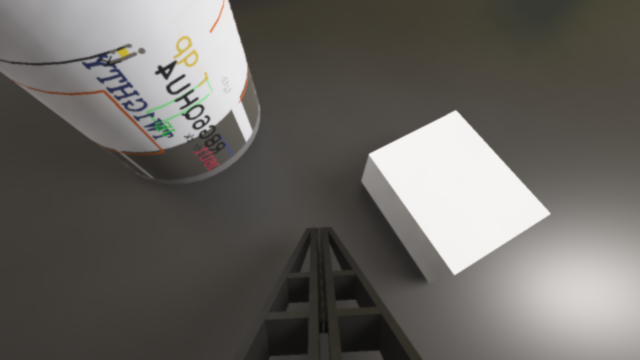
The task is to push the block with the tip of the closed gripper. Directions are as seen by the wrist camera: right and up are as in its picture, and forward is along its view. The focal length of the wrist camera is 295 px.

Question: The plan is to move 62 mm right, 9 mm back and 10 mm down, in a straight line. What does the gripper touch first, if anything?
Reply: The block

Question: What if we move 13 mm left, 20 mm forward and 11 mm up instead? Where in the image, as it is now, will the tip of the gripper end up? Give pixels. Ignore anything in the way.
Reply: [290, 199]

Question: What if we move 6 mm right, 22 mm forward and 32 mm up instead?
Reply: [333, 154]
